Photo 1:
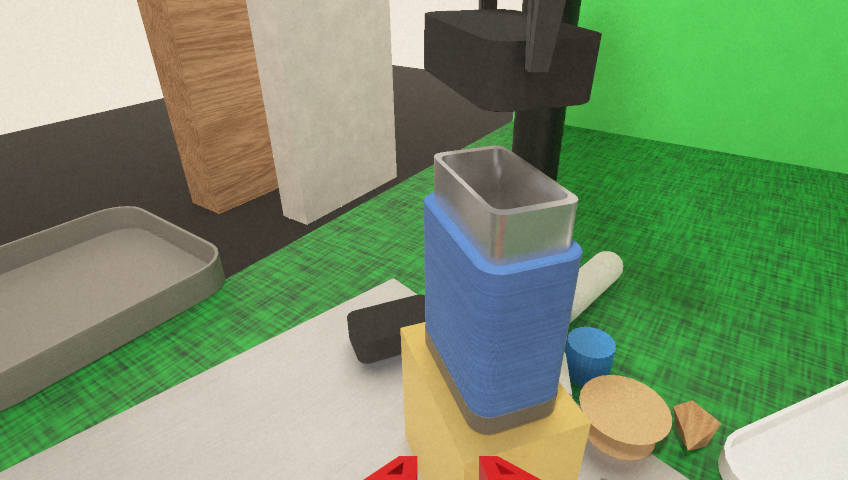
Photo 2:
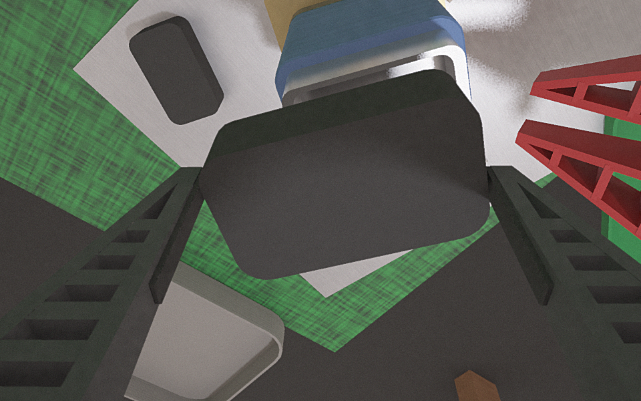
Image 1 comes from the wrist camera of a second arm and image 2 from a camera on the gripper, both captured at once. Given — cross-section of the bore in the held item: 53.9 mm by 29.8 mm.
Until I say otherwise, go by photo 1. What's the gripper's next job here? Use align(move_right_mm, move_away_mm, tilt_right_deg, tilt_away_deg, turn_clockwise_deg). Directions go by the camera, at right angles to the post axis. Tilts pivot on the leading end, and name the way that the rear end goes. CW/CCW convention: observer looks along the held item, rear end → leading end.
align(2.3, -10.6, -1, 1, -1)
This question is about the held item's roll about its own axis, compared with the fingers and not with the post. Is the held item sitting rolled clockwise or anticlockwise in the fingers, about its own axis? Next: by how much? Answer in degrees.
anticlockwise, 14°
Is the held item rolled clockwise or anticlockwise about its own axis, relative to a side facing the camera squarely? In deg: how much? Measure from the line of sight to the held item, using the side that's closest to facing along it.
anticlockwise, 27°
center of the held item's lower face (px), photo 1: (498,82)
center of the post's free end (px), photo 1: (499,175)
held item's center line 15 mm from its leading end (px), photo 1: (502,32)
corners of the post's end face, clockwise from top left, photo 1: (430,153), (501,144), (584,201), (495,217)
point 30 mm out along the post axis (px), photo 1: (505,81)
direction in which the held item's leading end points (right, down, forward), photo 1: [-0.01, 0.85, 0.53]
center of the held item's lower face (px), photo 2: (343,160)
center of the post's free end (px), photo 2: (378,114)
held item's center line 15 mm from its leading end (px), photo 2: (347,193)
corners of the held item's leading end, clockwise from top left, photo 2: (204,128), (455,60), (470,190), (255,239)
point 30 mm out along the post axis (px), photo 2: (389,166)
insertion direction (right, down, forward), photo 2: [0.02, -0.56, 0.83]
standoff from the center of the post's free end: 27 mm
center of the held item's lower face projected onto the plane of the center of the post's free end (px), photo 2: (341,114)
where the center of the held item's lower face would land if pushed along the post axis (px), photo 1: (493,162)
